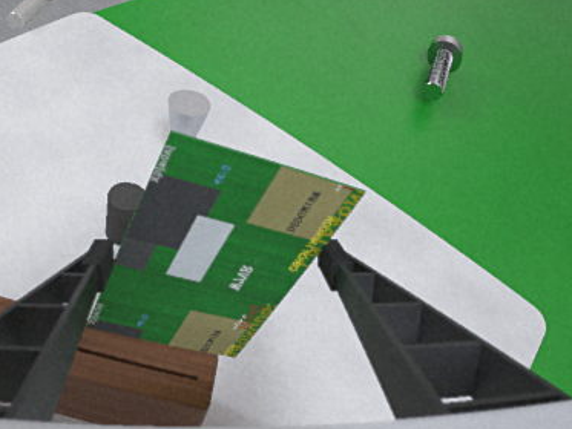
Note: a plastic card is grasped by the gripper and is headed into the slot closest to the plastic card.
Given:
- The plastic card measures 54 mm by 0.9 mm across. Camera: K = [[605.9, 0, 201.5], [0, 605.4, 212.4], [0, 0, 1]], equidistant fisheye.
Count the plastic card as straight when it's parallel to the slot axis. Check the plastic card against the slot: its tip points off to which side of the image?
Left
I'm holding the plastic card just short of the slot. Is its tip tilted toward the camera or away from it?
Toward the camera.
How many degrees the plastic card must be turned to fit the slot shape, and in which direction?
10.0° clockwise
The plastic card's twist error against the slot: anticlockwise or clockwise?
The twist error is anticlockwise.
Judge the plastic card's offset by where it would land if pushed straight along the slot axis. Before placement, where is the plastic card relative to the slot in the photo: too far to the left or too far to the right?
It's too far to the right.
